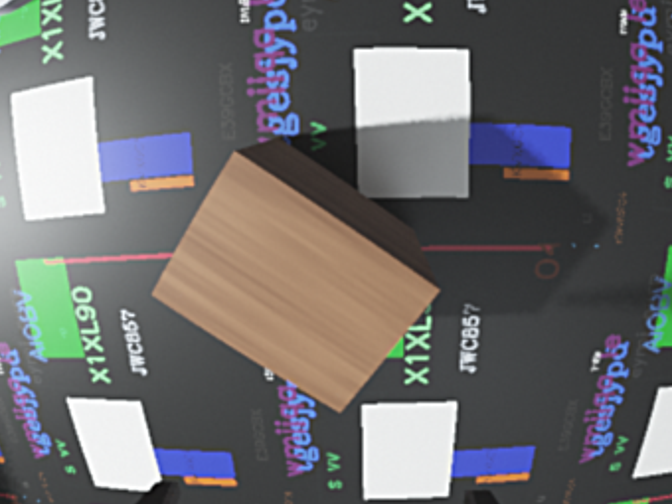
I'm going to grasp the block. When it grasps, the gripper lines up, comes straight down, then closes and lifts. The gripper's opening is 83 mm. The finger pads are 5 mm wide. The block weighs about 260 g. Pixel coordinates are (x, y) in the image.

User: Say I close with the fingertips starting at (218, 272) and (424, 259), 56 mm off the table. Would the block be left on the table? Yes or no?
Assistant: Yes
